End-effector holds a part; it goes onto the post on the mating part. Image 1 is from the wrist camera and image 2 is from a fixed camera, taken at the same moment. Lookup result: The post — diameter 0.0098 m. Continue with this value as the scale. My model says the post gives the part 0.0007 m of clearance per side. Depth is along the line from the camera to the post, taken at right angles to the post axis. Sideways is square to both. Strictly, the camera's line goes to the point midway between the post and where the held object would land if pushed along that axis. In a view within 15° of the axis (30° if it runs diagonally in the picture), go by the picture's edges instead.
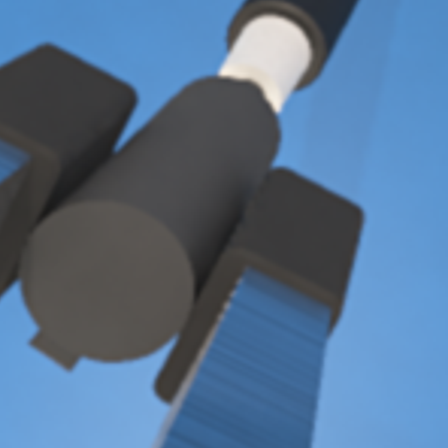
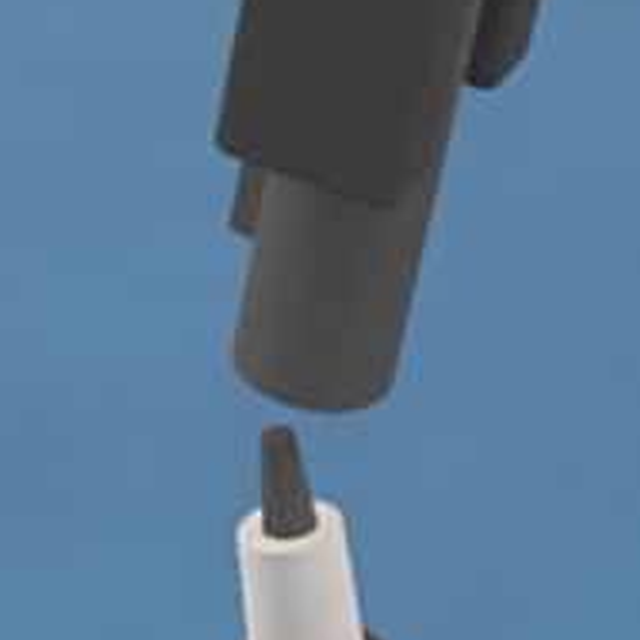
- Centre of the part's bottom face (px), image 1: (222, 131)
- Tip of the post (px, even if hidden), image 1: (226, 129)
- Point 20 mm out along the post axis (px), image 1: (171, 219)
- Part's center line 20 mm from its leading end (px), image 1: (186, 179)
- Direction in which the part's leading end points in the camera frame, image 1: [-0.03, -0.30, 0.95]
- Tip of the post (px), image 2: (277, 433)
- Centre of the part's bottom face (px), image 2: (311, 369)
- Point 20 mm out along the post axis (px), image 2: (248, 216)
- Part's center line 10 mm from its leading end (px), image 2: (334, 266)
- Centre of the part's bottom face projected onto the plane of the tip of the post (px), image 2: (320, 437)
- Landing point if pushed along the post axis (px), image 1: (238, 105)
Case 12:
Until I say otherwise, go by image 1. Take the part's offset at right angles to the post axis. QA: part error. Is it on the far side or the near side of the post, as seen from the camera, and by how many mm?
Near side, 3.9 mm
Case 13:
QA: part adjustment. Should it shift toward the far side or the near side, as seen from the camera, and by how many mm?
Far side, 3.9 mm
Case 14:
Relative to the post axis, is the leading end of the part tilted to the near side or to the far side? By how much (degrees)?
Far side, 18°
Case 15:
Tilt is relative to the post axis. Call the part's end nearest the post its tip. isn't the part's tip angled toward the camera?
no
